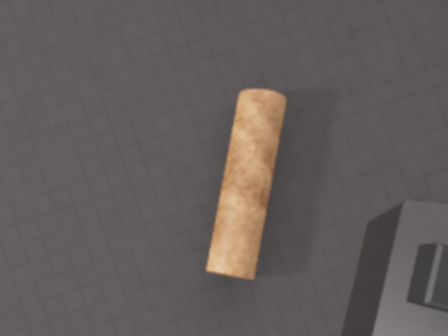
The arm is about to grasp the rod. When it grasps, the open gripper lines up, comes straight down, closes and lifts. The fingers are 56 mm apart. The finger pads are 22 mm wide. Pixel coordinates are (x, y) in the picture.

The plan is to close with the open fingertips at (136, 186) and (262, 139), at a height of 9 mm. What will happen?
A finger hits the rod on the way in.
